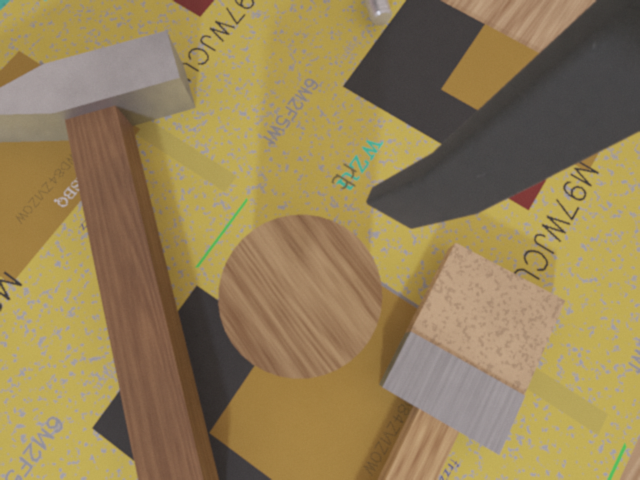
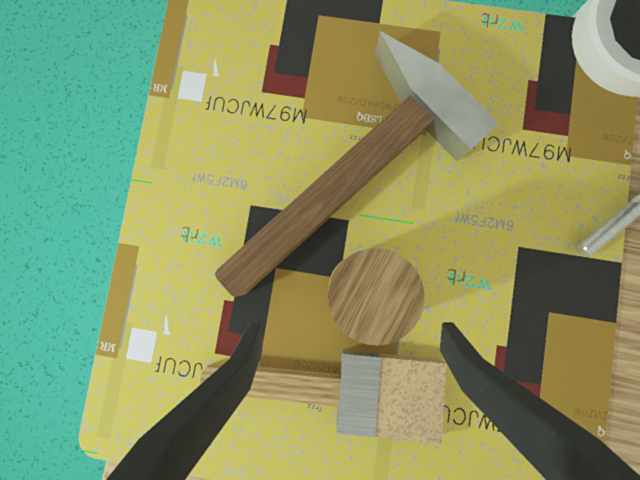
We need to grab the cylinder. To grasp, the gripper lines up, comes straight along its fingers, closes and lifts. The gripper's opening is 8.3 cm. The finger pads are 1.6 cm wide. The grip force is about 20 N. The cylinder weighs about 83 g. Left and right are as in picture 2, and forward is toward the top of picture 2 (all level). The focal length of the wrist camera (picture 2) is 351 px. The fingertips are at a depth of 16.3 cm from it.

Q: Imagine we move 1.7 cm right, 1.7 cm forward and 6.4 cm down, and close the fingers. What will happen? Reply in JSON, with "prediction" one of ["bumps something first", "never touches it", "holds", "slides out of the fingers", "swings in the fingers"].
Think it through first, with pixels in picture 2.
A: Open fingertips: (306, 292) and (434, 291)
Their height above the table: 3.0 cm
Way in: clear.
The fingers overlap it by 3.5 cm from their tips.
Width at the pads: 5.3 cm
Once gripped, the pads press on it head-on.
Weight: about 83 g
Center of mass: (369, 292)
The pads can hold that.
Answer: {"prediction": "holds"}
